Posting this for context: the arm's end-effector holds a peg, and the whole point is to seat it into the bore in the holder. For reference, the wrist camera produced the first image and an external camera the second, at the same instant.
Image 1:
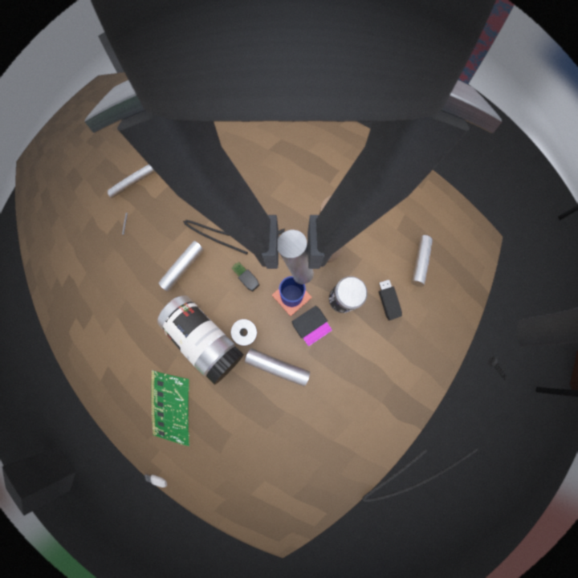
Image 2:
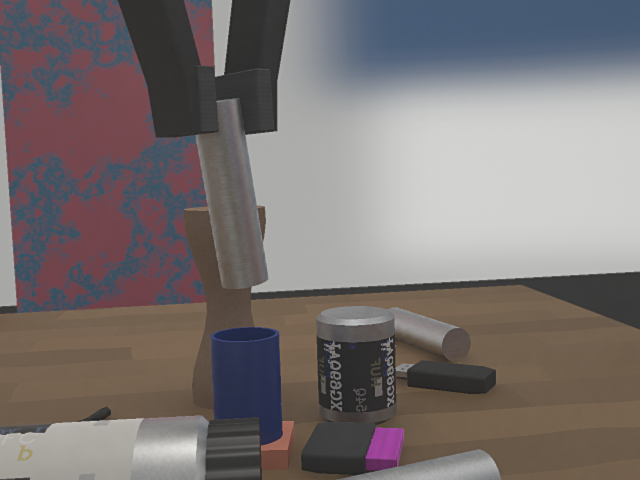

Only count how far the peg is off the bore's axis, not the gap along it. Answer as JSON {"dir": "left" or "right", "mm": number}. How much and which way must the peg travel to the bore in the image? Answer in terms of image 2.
{"dir": "left", "mm": 1}

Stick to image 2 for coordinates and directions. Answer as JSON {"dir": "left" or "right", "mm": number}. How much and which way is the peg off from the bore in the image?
{"dir": "right", "mm": 1}

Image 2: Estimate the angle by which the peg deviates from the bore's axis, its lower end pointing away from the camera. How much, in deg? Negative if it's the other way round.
6

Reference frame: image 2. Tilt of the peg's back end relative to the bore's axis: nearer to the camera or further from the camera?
Nearer

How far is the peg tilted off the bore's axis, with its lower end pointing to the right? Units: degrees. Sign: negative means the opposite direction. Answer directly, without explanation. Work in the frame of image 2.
7

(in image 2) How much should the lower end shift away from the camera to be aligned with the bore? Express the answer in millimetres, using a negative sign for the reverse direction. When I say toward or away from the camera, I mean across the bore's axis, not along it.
-13

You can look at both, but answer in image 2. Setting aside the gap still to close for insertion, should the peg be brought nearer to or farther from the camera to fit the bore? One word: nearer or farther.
nearer
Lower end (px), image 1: (303, 274)
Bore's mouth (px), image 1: (292, 288)
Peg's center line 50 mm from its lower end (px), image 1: (295, 254)
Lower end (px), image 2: (245, 281)
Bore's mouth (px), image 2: (244, 334)
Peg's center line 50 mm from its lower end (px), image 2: (223, 151)
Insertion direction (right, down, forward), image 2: [0.03, 0.99, 0.10]
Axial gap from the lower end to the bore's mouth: 17 mm
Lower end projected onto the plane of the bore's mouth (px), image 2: (247, 326)
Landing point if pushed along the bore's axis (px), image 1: (302, 279)

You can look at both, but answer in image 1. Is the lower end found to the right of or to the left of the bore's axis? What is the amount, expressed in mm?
Right, 9 mm

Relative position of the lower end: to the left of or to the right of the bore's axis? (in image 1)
Right
